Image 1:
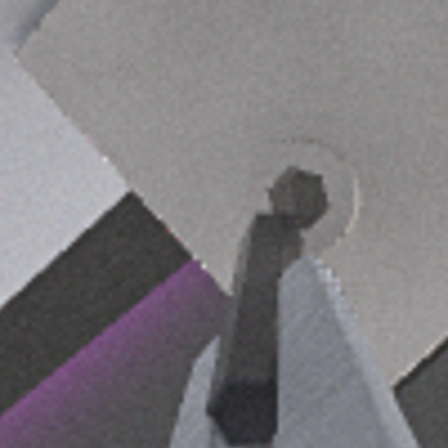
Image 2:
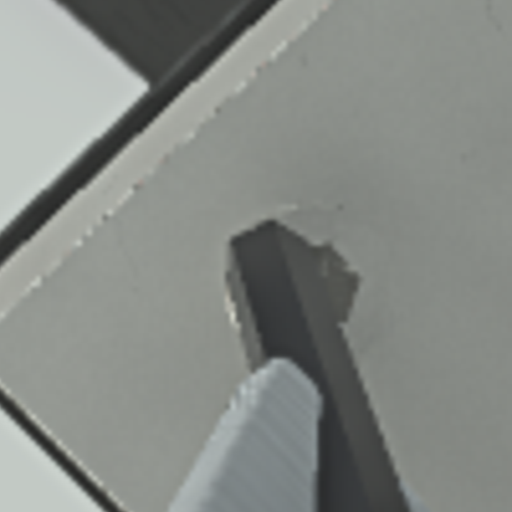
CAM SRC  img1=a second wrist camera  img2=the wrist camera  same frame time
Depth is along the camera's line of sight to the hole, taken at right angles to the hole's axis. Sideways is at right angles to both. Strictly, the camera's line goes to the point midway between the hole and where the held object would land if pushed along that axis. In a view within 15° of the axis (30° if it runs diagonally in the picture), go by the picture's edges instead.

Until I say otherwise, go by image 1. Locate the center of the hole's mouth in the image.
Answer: x=298, y=198
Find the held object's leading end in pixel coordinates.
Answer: x=272, y=238
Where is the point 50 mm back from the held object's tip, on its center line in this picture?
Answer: x=255, y=360
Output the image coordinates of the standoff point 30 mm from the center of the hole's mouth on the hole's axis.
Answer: x=227, y=229
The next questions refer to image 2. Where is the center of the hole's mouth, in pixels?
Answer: x=315, y=289
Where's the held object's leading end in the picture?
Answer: x=266, y=258
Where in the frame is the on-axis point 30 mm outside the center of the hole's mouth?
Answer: x=413, y=341
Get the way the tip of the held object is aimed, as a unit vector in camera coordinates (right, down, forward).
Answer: [-0.16, -0.43, 0.89]
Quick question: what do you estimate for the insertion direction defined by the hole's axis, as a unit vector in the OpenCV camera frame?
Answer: [-0.29, -0.18, 0.94]
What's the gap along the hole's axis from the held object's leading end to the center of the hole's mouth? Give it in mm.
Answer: 2 mm
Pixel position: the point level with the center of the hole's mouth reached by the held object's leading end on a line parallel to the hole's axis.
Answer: x=261, y=256
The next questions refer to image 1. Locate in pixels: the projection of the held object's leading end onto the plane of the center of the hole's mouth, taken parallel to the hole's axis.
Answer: x=276, y=236
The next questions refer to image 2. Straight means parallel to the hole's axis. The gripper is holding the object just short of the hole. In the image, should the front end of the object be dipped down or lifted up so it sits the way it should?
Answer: down
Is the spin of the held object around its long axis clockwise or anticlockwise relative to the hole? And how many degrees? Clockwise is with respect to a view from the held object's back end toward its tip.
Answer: Anticlockwise, 15°
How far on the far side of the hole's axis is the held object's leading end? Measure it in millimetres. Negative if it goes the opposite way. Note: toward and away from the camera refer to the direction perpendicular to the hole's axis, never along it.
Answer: -6
